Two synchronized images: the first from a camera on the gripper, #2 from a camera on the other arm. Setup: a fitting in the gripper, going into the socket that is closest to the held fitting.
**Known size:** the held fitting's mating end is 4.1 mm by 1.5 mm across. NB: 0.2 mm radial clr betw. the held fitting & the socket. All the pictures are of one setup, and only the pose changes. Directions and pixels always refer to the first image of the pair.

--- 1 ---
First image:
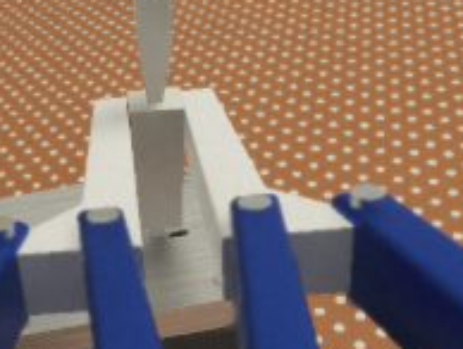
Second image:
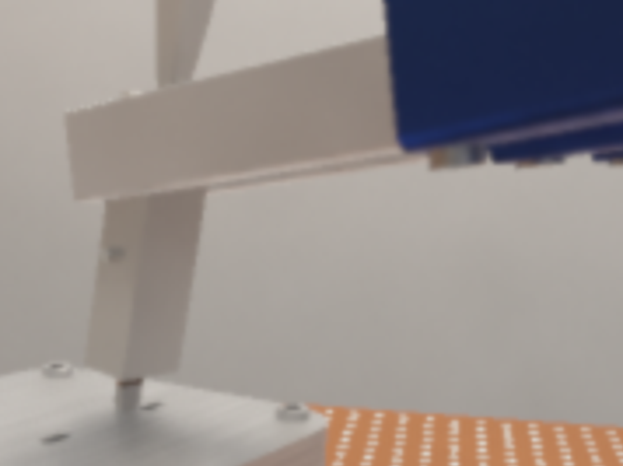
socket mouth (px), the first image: [178, 233]
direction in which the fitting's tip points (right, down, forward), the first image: [0.12, 0.70, 0.71]

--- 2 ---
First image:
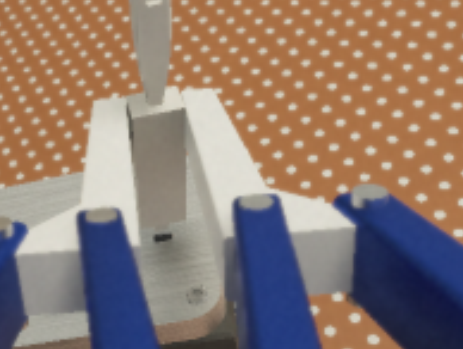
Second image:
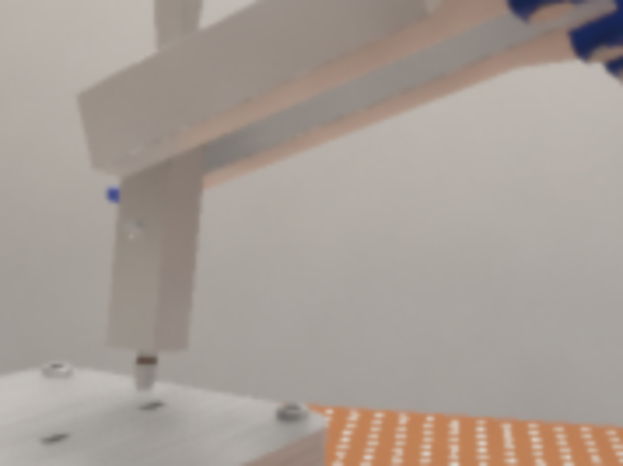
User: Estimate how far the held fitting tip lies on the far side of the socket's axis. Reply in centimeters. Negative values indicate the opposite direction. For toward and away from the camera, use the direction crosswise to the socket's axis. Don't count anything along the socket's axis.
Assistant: 0.11
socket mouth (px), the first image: [162, 237]
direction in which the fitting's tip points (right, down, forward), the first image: [0.14, 0.65, 0.74]
